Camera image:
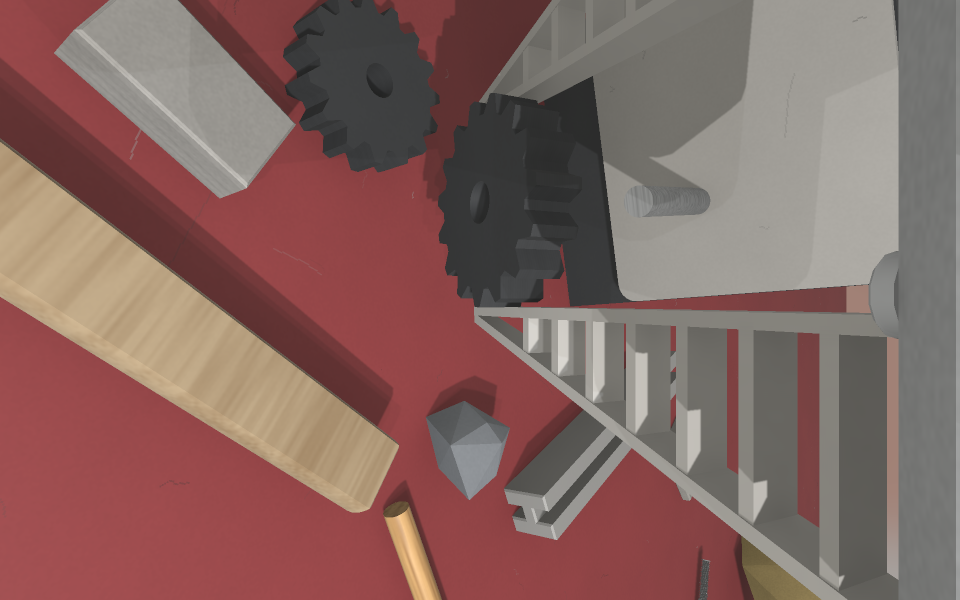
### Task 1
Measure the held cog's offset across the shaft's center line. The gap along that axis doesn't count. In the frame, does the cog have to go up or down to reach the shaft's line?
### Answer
It has to go up in the frame.

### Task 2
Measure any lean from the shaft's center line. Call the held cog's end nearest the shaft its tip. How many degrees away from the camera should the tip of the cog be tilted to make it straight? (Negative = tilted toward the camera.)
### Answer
22.8°

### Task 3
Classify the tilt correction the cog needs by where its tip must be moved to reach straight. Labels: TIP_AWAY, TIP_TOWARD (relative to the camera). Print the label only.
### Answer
TIP_AWAY

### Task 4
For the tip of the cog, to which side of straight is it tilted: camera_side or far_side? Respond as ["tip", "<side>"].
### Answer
["tip", "camera_side"]

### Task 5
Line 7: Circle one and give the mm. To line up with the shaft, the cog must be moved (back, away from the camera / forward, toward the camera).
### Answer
Forward, toward the camera, 4.4 mm

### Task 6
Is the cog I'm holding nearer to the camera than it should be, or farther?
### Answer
It's farther than it should be.

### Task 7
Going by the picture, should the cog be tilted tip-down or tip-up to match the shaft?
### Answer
tip-up

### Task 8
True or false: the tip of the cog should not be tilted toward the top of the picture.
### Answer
False

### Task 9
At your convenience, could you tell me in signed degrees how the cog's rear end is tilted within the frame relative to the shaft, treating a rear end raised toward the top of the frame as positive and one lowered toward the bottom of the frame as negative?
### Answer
+4.4°
